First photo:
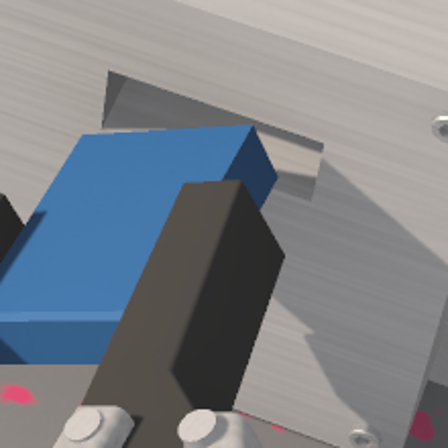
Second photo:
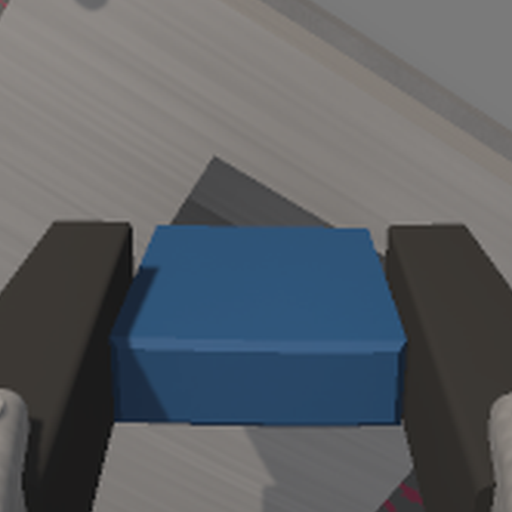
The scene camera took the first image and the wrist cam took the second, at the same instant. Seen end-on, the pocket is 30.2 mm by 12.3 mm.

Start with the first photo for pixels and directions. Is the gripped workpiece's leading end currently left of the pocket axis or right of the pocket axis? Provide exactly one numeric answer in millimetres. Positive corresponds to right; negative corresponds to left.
-2.6

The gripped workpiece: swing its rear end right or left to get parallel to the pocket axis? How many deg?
Right, 3.8°

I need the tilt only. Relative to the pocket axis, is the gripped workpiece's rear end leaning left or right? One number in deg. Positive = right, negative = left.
-3.8

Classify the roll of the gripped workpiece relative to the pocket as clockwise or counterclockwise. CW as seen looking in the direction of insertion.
Counterclockwise

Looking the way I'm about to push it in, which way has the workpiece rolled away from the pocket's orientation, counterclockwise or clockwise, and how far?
Counterclockwise, 31.7°.

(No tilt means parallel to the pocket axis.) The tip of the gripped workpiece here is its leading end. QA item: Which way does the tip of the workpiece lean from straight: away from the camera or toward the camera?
The tip leans 2.6° away from the camera.

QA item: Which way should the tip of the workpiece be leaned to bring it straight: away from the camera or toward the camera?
The tip should be leaned 2.6° toward the camera.

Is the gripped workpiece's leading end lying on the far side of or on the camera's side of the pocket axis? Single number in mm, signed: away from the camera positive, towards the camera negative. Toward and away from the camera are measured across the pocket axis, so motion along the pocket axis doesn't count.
2.2

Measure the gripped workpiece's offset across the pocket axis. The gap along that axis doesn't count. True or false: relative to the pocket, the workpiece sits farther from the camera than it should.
True

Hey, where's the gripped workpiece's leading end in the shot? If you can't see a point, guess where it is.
(180, 151)

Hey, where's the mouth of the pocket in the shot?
(210, 136)

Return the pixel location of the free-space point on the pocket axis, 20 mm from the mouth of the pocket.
(159, 245)

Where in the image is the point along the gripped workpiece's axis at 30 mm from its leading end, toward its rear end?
(89, 307)

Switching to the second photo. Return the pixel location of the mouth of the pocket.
(287, 250)

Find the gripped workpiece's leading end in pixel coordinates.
(262, 258)

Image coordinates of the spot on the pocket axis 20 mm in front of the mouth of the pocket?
(293, 320)

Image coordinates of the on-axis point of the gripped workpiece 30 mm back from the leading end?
(258, 358)

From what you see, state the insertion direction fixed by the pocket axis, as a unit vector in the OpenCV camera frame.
[-0.04, -0.24, 0.97]

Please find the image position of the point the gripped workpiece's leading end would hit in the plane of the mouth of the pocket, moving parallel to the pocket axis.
(261, 249)

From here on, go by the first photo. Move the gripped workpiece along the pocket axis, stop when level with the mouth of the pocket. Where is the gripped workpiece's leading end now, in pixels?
(188, 136)
